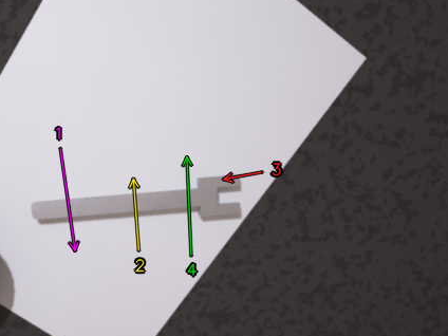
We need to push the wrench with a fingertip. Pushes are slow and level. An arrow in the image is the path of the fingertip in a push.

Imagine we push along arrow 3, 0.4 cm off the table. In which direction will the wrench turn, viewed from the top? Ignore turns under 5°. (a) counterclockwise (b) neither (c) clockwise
b
